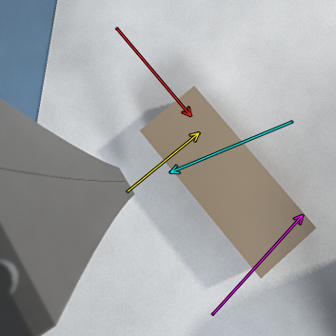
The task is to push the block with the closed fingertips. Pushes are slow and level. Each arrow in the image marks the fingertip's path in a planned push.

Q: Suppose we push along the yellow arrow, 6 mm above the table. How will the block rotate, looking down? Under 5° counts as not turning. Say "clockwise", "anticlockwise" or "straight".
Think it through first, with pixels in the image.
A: The push goes from (127, 191) to (198, 133).
In the image, it goes mostly right.
The center of mass is at (226, 177).
The push's line passes above the center of mass.
Pushing right, above the center of mass, turns it clockwise.
Answer: clockwise
